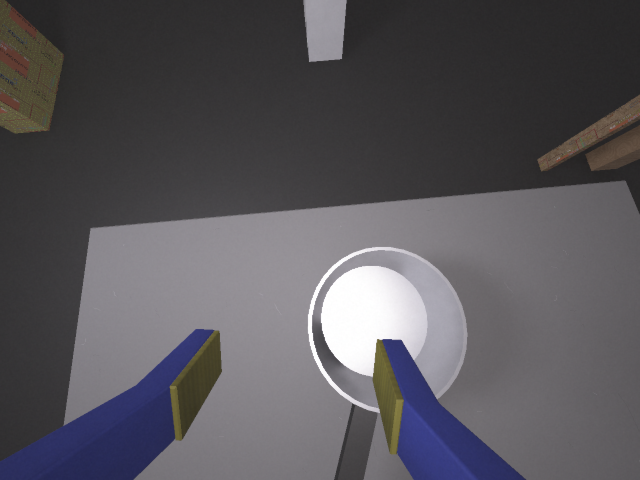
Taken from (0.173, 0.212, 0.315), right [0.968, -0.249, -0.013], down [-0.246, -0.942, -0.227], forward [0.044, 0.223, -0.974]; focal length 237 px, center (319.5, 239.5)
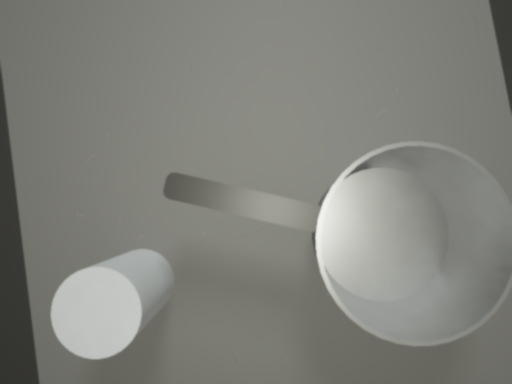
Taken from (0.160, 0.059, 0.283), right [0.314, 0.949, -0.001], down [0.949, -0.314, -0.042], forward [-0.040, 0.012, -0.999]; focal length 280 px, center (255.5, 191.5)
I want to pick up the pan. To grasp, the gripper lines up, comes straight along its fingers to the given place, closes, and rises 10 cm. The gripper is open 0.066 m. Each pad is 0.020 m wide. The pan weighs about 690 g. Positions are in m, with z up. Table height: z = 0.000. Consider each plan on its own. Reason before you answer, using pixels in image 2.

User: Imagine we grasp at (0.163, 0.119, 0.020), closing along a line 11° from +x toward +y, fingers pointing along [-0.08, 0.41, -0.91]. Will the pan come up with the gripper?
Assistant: Open fingertips: (300, 156) and (335, 217)
Their height above the table: 0.020 m
Way in: a finger hits the pan at (321, 249).
Answer: No.

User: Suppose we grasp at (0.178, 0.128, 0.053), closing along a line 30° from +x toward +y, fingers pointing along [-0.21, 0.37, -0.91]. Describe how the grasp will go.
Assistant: Open fingertips: (313, 171) and (373, 225)
Their height above the table: 0.053 m
Way in: clear.
The fingers overlap it by 0.017 m from their tips.
Width at the pads: 0.008 m
Once gripped, the pads press on it about 10° from head-on.
Weight: about 690 g
Center of mass: (384, 234)
That's more twist than the pads can resist.
Answer: It swings in the fingers, since they grip too far from its center of mass.
